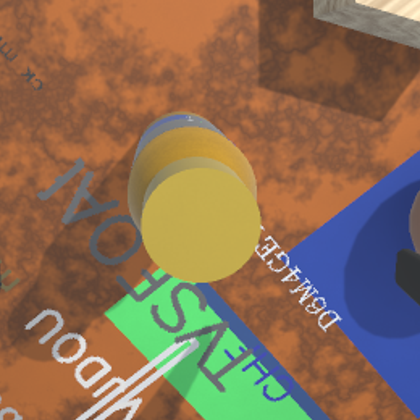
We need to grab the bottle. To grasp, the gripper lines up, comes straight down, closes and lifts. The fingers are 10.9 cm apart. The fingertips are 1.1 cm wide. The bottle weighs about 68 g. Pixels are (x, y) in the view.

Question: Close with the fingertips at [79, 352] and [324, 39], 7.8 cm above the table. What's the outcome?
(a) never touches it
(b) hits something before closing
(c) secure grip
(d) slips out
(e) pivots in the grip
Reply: c
